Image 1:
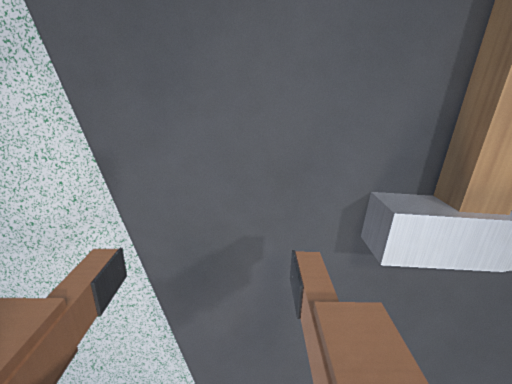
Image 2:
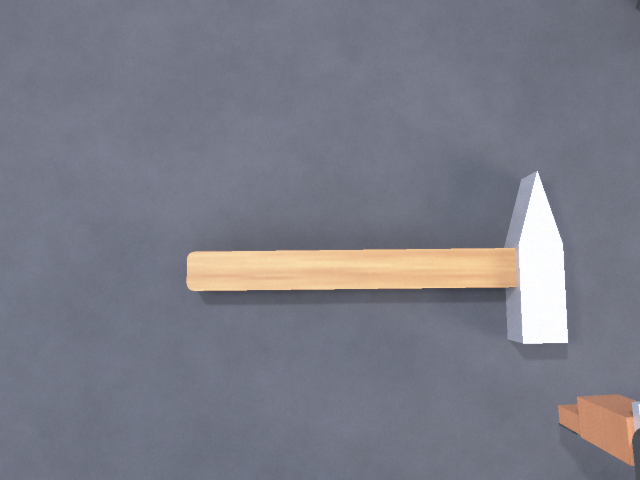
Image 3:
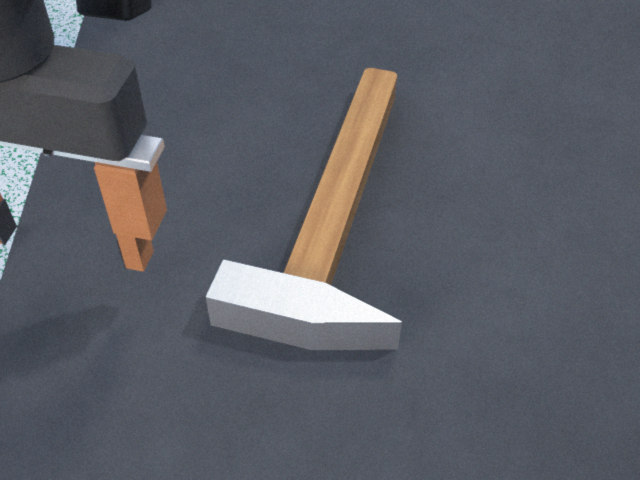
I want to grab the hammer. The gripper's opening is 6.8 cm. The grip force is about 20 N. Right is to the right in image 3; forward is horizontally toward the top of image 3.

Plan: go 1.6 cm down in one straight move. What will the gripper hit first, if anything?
Nothing
